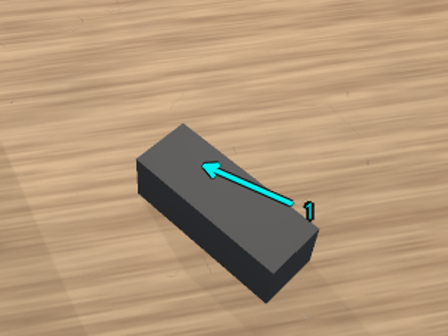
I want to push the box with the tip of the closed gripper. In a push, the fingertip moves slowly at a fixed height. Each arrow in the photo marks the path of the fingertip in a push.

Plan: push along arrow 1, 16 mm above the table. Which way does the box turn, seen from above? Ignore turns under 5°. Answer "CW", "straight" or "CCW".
CCW
